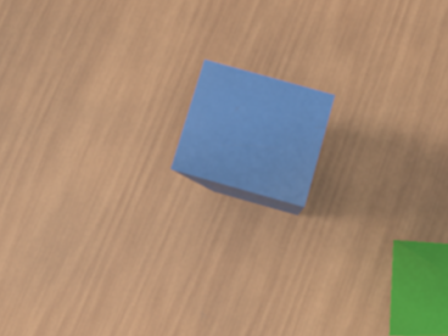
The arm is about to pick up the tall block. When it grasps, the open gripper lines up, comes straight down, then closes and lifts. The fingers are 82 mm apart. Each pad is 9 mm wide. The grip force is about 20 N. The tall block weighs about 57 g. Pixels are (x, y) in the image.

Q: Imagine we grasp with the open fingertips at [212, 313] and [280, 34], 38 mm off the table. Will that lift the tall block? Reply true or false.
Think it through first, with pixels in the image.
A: Way in: clear.
The fingers overlap it by 44 mm from their tips.
Width at the pads: 26 mm
Once gripped, the pads press on it head-on.
Weight: about 57 g
Center of mass: [261, 153], 3 mm horizontally from the middle of where it's gripped
The pads can hold that.
Answer: true
